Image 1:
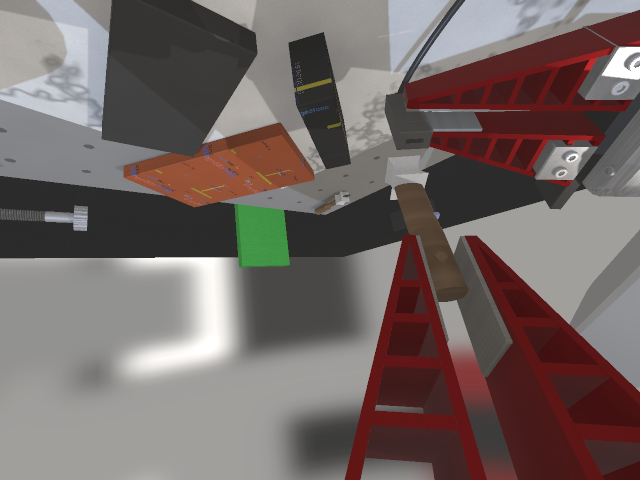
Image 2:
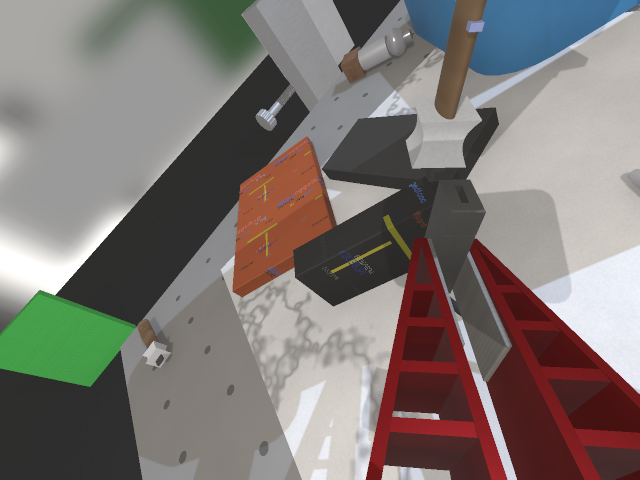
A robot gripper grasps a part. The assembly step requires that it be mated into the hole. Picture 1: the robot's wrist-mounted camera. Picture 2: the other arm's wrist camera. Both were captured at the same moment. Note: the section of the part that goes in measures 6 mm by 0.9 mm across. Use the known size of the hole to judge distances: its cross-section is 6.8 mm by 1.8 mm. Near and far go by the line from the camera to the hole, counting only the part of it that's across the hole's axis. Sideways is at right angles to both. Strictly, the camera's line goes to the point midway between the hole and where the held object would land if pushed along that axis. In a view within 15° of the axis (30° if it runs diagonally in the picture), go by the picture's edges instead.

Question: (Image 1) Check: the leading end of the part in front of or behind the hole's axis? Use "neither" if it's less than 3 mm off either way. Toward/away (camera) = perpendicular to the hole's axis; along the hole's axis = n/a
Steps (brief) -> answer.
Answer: Image 1: tip at (398, 159), hole at (414, 140)
Image 2: tip at (428, 176), hole at (461, 193)
Let g be the gap along the axis, d the offset away from image 1's camera, and s the offset to the right in image 1
s ≈ -8.1 mm
In image 1 it looks 3.7 mm out along the axis: 0.57 g + 0.82 d + 0.05 s = 3.7
In image 2 it looks 2.3 mm out along the axis: 0.82 g - 0.43 d - 0.37 s = 2.3
Solving: g = 1.3 mm, d = 4.1 mm
Answer: Behind
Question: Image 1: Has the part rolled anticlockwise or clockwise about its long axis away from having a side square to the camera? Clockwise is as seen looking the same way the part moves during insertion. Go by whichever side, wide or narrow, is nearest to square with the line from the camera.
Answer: Clockwise
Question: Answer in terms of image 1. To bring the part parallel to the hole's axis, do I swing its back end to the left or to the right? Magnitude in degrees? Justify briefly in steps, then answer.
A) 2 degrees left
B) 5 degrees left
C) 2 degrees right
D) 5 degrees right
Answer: Tip at (398, 159)
50 mm back along its center line: (435, 257)
If it were straight, that would be at (428, 257)
The difference has a component of 6.1 px to the right
At about 3.58 px/mm, that's 6.1 / 3.58 = 1.7 mm
Its back end leans asin(1.7 / 50) = 2° that way, so its tip points to the left
Answer: A
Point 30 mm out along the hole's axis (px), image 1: (434, 191)
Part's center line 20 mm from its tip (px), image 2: (447, 96)
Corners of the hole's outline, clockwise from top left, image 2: (454, 185), (461, 185), (469, 202), (461, 202)
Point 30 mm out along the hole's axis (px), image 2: (510, 51)
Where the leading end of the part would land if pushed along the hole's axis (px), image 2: (427, 180)
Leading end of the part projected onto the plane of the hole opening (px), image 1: (397, 157)
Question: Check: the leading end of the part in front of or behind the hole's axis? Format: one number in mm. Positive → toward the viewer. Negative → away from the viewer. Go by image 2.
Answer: -2.8
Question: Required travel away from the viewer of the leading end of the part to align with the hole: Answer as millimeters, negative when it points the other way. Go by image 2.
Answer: -2.8
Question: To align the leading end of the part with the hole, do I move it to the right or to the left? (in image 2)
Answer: Right
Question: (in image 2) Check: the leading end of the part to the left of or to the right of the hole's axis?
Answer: Left
